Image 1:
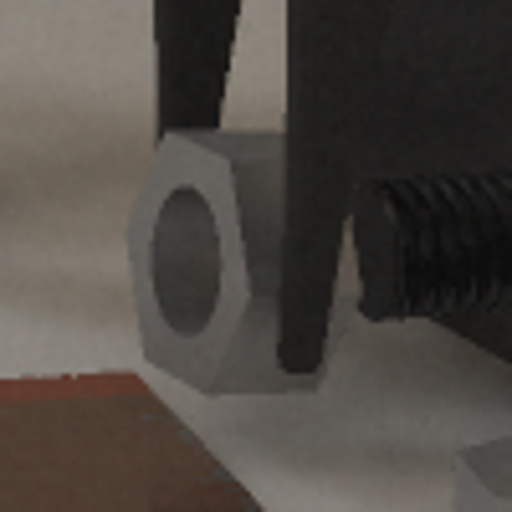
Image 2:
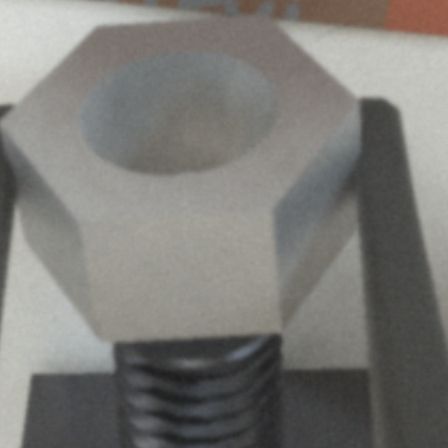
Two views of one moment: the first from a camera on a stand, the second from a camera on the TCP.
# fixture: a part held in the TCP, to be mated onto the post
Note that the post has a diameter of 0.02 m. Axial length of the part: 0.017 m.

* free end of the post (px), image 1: [366, 253]
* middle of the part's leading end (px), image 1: [297, 259]
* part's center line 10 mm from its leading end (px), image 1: [231, 261]
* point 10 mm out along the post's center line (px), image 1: [300, 259]
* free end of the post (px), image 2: [195, 306]
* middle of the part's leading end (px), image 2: [193, 233]
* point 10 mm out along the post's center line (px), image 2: [192, 236]
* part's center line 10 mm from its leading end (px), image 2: [184, 163]
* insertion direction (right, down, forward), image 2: [0.02, 0.80, 0.60]
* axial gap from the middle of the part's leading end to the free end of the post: 10.4 mm
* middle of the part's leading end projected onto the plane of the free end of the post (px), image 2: [197, 306]
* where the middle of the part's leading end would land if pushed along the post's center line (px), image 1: [366, 252]
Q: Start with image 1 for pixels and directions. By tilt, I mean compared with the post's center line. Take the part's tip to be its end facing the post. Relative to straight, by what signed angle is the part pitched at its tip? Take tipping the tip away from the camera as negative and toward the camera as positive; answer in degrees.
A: -4°
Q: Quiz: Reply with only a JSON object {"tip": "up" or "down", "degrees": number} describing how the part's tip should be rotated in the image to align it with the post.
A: {"tip": "up", "degrees": 4}
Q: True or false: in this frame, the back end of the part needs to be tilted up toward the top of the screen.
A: False
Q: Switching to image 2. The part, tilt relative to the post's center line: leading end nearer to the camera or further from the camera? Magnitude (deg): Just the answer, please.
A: 5 degrees further
